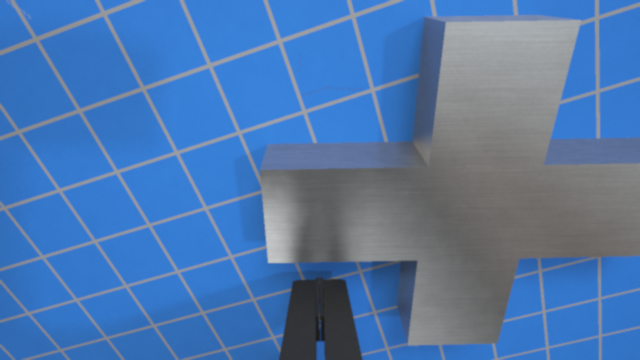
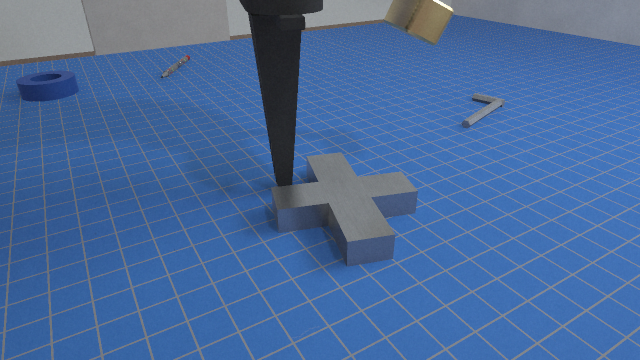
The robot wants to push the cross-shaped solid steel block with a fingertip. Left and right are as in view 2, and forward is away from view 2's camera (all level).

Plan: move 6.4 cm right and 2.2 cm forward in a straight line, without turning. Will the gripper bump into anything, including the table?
Yes.
